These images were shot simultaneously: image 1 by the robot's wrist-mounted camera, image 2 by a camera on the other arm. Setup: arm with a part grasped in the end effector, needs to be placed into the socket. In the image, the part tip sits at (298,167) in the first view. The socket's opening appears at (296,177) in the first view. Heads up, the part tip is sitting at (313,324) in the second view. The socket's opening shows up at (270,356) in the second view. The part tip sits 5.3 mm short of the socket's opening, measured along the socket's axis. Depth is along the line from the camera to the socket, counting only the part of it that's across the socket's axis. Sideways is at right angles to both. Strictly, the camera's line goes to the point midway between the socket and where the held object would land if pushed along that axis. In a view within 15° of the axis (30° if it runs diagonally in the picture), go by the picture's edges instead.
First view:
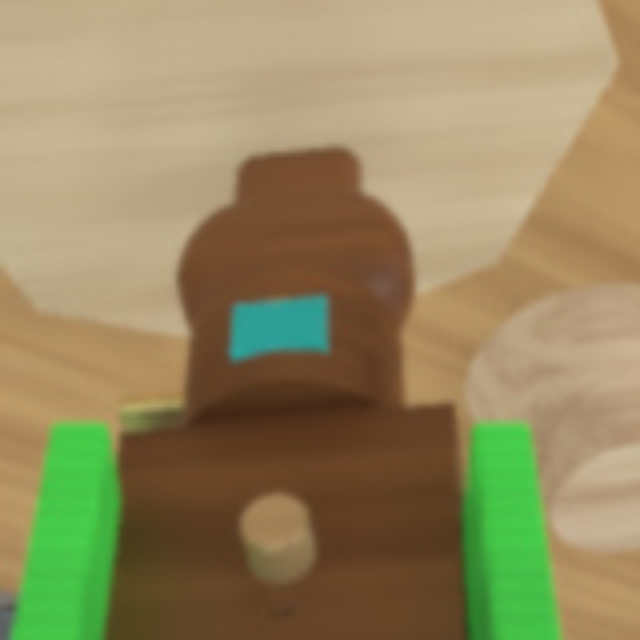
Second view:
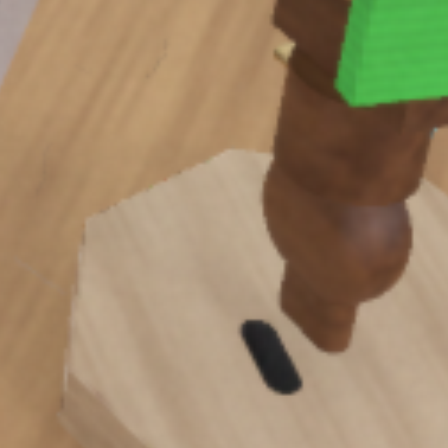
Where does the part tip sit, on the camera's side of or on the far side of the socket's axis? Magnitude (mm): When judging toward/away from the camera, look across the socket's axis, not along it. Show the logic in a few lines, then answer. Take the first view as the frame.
The first view: leading end at (298,167), socket at (296,177)
The second view: leading end at (313,324), socket at (270,356)
Let g be the gap along the axis, d the offset away from the first view's camera, and s the offset to the right in the first view
s ≈ 0.5 mm
In the first view it looks -1.1 mm out along the axis: 0.64 g + 0.77 d = -1.1
In the second view it looks 6.4 mm out along the axis: 0.7 g - 0.5 d - 0.5 s = 6.4
Solving: g = 5.3 mm, d = -5.9 mm
Answer: Camera's side, 5.9 mm
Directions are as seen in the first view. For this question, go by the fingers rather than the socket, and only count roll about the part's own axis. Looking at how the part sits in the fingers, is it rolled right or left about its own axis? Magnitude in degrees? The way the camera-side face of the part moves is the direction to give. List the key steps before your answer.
Across its leading end, its midline runs from (240,173) to (357,161)
Square in the fingers, that would run from (239,167) to (358,167)
So it's rolled about 8° left
Answer: Left, 8°
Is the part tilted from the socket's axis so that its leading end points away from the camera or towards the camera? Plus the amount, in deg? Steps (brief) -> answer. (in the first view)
If it were straight, the part would be seen about 39° from end-on
It's seen about 38° from end-on
Its tail end leans 39 - 38 = 1° towards the camera, so its leading end points away from the camera
Answer: Away, 1°
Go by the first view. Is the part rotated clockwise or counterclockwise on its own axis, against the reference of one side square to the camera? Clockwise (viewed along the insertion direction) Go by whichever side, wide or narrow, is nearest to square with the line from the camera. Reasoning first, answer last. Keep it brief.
Across its leading end, its midline runs from (240,173) to (357,161)
Square to the camera, that would run from (239,166) to (357,168)
So it's rolled about 9° counterclockwise
Answer: Counterclockwise
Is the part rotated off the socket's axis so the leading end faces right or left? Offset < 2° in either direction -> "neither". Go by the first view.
Right
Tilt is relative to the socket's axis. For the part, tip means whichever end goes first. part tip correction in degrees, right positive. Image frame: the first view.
-9
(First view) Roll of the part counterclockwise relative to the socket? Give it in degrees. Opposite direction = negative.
8
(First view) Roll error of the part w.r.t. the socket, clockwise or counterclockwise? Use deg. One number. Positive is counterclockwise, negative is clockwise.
8
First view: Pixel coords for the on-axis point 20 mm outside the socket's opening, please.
(322,289)
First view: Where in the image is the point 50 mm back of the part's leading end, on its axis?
(292,512)
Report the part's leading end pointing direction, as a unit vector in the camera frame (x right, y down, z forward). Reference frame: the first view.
[0.00, -0.64, 0.77]
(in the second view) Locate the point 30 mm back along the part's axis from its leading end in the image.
(348,153)
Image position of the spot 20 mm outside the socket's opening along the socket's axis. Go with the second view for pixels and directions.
(300,261)
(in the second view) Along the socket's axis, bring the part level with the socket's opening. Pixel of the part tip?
(305,348)
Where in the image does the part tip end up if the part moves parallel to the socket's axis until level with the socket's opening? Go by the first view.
(292,140)
